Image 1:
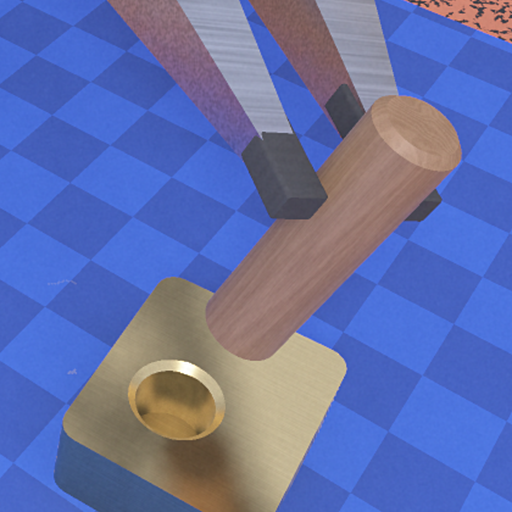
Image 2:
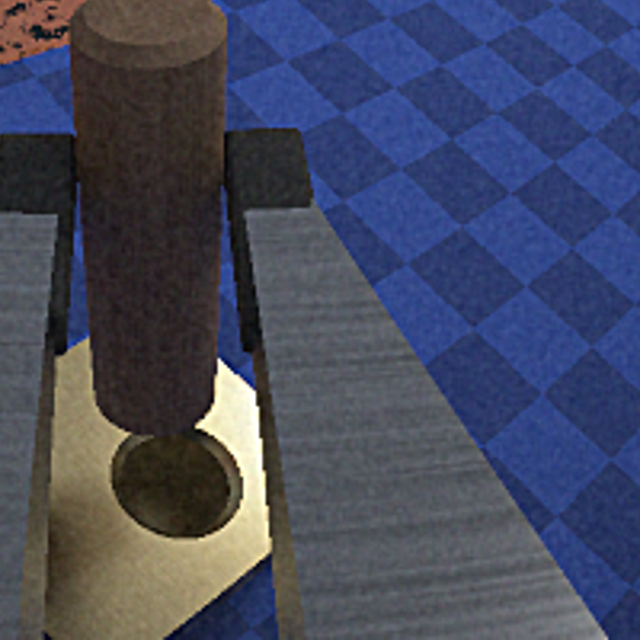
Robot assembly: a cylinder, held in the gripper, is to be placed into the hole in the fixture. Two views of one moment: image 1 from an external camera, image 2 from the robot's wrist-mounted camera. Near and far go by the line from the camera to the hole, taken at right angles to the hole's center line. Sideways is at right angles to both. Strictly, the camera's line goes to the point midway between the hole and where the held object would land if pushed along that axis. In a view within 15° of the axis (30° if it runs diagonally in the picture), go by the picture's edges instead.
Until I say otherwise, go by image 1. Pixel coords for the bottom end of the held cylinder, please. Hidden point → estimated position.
(238, 329)

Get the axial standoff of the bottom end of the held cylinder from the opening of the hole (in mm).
26 mm

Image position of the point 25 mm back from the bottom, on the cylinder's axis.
(292, 269)

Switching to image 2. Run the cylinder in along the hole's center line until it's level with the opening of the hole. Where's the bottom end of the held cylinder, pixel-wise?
(120, 467)

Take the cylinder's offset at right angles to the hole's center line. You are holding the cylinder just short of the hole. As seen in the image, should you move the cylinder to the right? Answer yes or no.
Yes

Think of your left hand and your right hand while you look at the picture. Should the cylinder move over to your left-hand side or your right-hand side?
It should move over to the right-hand side.

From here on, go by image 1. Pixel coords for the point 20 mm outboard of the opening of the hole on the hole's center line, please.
(190, 350)

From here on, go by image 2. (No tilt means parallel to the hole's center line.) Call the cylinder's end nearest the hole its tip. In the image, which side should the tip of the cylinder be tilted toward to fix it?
Left

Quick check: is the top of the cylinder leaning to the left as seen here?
Yes.

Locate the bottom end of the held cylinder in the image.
(155, 397)

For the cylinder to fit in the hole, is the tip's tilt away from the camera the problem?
No

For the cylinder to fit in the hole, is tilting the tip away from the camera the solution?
Yes

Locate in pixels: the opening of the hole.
(177, 479)

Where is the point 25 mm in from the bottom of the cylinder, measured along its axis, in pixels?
(152, 291)

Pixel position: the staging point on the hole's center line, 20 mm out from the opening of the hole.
(207, 428)

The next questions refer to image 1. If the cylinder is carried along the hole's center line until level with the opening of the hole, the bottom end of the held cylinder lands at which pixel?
(216, 395)

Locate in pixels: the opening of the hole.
(176, 398)
